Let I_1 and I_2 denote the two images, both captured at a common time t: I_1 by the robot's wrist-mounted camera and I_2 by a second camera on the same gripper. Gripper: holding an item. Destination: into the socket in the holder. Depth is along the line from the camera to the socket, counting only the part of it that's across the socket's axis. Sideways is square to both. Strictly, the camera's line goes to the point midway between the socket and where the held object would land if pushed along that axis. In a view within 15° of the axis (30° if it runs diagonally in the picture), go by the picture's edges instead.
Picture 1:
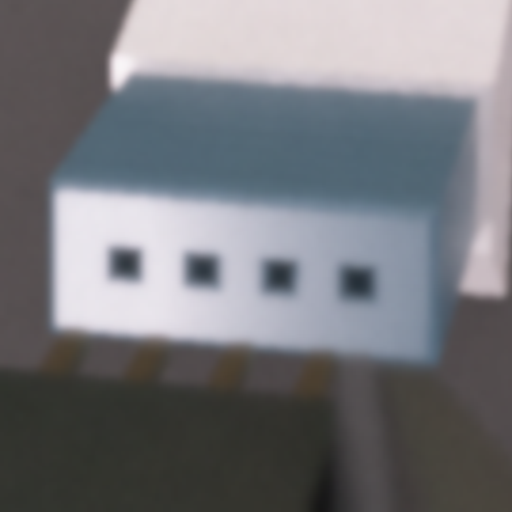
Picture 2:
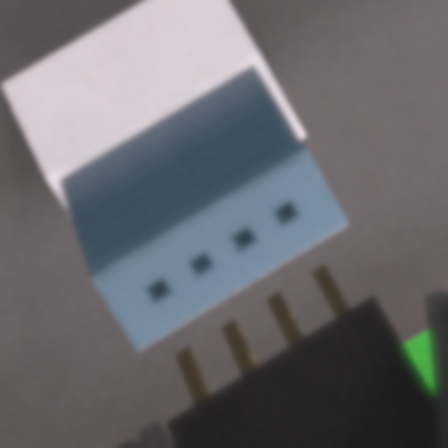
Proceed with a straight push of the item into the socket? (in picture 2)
Yes. It's lined up and straight, so push it straight in.

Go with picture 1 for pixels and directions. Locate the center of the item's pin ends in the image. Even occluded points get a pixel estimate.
[199, 349]

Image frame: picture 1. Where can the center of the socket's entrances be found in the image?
[240, 274]

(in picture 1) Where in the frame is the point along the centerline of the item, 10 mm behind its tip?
[150, 447]

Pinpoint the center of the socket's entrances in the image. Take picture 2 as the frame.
[223, 253]

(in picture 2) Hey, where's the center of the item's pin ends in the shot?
[253, 314]

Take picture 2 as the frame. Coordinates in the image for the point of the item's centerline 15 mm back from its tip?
[310, 436]

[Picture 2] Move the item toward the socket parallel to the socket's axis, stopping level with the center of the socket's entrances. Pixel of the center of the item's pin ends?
[224, 252]

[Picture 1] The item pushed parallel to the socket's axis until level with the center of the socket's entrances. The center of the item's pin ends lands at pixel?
[238, 272]

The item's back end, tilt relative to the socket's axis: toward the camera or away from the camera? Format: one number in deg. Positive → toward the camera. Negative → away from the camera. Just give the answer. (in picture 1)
0
